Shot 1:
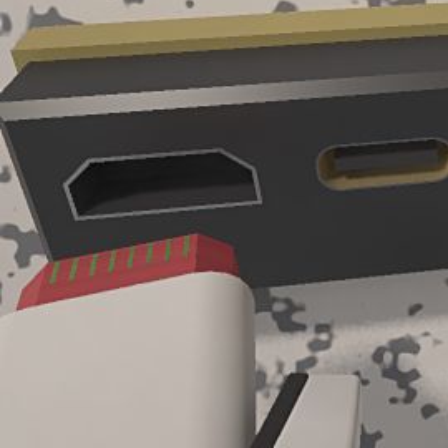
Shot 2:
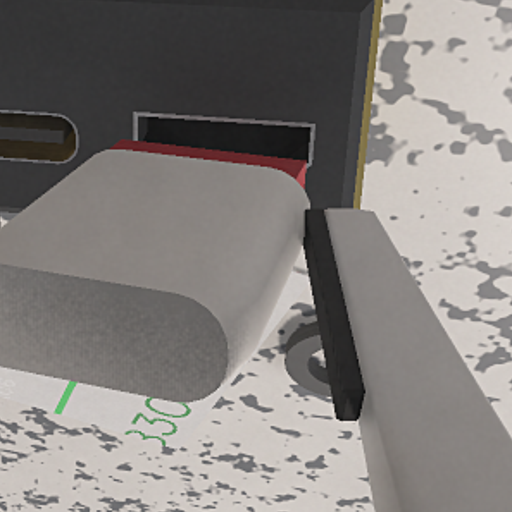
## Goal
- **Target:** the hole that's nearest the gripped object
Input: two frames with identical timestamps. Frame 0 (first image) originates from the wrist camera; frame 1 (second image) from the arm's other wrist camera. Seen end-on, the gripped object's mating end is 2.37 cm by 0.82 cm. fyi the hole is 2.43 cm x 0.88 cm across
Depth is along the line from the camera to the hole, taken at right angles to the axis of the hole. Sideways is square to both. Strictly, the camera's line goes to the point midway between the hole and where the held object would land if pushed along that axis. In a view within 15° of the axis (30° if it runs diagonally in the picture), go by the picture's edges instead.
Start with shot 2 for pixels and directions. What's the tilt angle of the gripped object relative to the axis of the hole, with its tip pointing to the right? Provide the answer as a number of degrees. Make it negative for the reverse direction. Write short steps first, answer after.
Tip at [210, 180]
30 mm back along its center line: [129, 277]
If it were straight, that would be at [176, 302]
The difference has a component of 52.1 px to the left
At about 10.32 px/mm, that's 52.1 / 10.32 = 5.0 mm
Its back end leans asin(5.0 / 30) = 10° that way, so its tip points to the right
So: 10
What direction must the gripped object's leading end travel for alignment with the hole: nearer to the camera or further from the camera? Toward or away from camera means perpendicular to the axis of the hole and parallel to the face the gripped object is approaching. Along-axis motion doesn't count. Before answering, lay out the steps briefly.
Shot 2: tip at [210, 180], hole at [222, 150]
Shot 1: tip at [132, 270], hole at [162, 183]
Let g be the gap along the axis, d the offset away from shot 2's camera, and s the offset to the right in shot 2
s ≈ -0.4 mm
In shot 2 it looks 4.0 mm out along the axis: 0.38 g + 0.93 d = 4.0
In shot 1 it looks 10.9 mm out along the axis: 0.62 g - 0.75 d + 0.24 s = 10.9
Solving: g = 15.4 mm, d = -2.0 mm
So: Further
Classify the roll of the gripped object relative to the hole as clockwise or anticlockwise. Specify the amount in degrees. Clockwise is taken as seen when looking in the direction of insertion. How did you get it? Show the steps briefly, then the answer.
Across its tip, its midline runs from [122, 168] to [304, 192]
Matched to the hole, that would run from [122, 168] to [304, 192]
So it's rolled about 0°
So: 0 degrees
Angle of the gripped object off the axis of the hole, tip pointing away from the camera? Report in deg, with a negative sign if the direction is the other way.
2
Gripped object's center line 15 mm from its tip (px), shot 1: [116, 370]
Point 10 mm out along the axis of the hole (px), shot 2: [214, 178]
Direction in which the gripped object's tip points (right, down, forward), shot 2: [0.32, -0.31, 0.89]
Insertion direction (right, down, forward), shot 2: [0.17, -0.39, 0.91]
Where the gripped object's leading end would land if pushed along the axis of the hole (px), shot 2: [222, 137]
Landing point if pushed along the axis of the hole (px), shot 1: [166, 194]
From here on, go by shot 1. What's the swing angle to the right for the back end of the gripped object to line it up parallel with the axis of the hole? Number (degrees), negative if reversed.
-10
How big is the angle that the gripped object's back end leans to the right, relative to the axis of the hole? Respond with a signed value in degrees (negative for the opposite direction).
10
